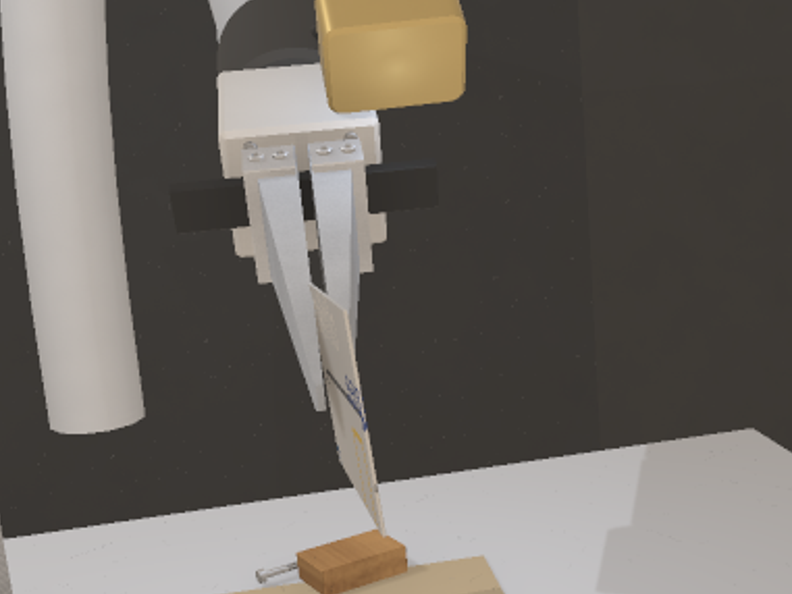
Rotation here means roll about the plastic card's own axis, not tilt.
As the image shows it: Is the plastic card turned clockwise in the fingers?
No
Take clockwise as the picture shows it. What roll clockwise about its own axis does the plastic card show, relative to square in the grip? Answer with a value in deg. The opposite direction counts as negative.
-3
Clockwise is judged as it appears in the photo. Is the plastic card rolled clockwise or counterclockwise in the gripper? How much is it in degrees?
3 degrees counterclockwise
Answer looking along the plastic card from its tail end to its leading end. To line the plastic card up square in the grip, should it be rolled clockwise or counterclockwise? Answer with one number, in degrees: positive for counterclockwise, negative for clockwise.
3
